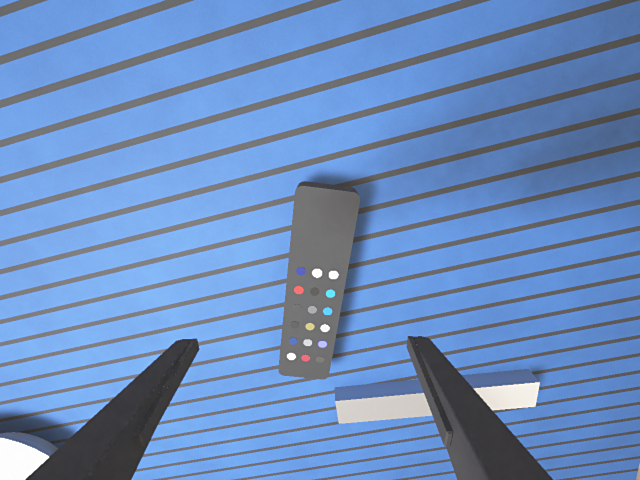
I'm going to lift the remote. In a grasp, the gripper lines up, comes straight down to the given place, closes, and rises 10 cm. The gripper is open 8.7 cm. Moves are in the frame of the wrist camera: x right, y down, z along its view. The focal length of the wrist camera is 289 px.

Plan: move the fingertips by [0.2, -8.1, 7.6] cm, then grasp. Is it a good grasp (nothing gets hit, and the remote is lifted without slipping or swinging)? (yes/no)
no

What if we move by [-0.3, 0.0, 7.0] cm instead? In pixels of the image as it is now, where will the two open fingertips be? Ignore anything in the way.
[239, 305] and [370, 303]

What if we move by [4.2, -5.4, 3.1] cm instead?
[302, 220] and [468, 217]

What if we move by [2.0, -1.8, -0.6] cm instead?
[241, 304] and [461, 301]

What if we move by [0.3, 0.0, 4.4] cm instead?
[236, 315] and [388, 313]

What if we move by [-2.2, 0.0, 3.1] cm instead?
[182, 322] and [347, 320]

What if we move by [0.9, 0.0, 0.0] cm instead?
[220, 343] and [428, 341]

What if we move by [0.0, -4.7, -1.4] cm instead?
[183, 229] and [418, 225]

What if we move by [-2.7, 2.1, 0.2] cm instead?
[137, 391] and [340, 390]
